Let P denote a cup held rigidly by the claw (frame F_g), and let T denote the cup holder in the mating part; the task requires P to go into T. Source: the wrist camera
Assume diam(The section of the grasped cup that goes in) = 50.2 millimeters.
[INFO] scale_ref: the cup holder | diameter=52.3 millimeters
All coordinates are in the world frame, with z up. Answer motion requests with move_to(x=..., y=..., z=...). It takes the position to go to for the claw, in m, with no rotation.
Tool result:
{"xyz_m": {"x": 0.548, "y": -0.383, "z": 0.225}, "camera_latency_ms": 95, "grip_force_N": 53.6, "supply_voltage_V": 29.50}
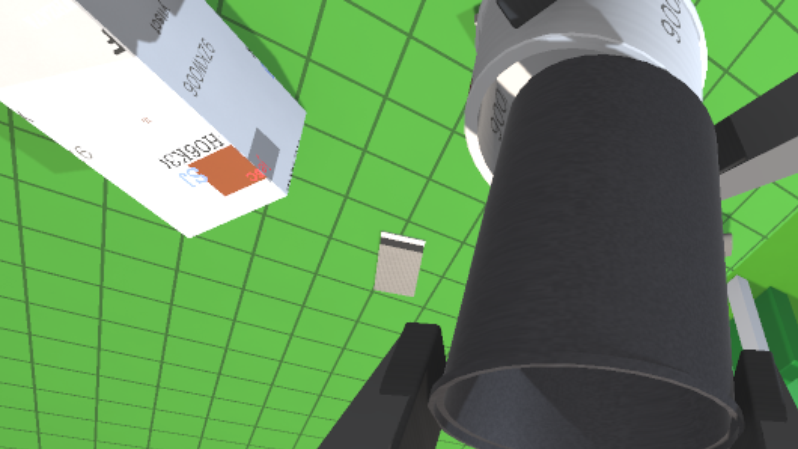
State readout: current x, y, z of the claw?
{"x": 0.548, "y": -0.383, "z": 0.225}
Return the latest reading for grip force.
53.6 N
